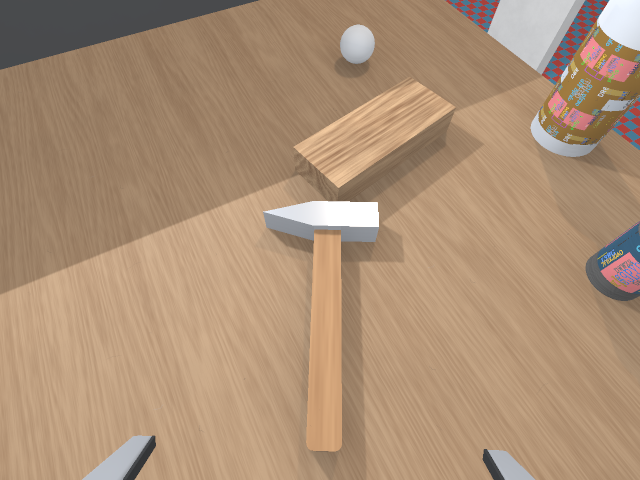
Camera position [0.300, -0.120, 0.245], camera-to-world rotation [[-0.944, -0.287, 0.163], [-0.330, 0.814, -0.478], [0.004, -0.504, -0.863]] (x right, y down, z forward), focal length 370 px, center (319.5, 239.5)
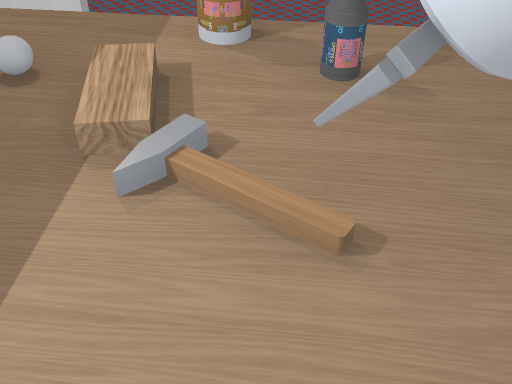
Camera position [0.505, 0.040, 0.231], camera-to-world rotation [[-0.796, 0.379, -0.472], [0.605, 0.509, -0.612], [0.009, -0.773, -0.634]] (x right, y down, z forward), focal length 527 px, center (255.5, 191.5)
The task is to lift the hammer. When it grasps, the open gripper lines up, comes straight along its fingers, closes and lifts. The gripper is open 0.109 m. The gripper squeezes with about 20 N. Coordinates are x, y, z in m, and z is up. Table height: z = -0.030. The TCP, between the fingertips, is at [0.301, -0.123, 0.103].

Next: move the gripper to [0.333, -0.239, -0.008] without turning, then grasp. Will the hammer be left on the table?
Yes
